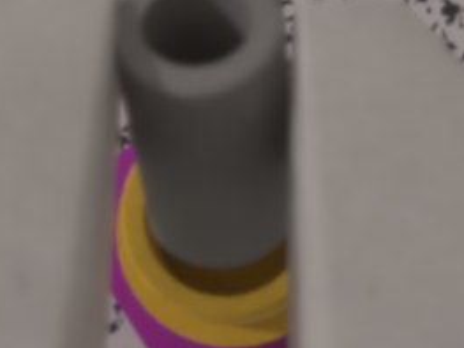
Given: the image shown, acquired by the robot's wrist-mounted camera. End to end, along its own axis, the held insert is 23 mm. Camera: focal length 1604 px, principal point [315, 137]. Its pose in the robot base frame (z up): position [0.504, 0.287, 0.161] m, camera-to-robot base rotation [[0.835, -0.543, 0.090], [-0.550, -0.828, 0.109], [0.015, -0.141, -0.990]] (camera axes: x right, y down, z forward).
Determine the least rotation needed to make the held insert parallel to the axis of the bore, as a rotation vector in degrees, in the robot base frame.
[24, -13, 0]
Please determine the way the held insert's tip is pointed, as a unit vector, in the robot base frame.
[-0.21, -0.41, -0.89]
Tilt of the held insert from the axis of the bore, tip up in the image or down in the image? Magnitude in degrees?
down, 27°
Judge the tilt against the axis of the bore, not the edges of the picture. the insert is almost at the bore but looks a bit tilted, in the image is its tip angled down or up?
its tip is angled down.
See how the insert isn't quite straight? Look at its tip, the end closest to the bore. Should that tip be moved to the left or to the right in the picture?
Left
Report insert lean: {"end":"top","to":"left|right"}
{"end":"top","to":"left"}
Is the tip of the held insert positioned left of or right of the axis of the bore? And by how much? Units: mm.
0.0 mm
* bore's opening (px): [225, 214]
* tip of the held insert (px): [222, 203]
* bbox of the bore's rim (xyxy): [143, 132, 307, 297]
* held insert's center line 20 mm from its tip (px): [200, 49]
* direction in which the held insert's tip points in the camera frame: [0.03, 0.58, 0.82]
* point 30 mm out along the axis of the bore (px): [207, 172]
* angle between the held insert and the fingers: 88°
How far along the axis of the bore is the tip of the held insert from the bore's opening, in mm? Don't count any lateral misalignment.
Unclear from nearly end-on: roughly 2 to 17 mm. A side view would help.
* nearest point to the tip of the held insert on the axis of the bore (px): [222, 207]
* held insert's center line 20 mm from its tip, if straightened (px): [210, 173]
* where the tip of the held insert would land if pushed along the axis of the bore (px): [225, 210]
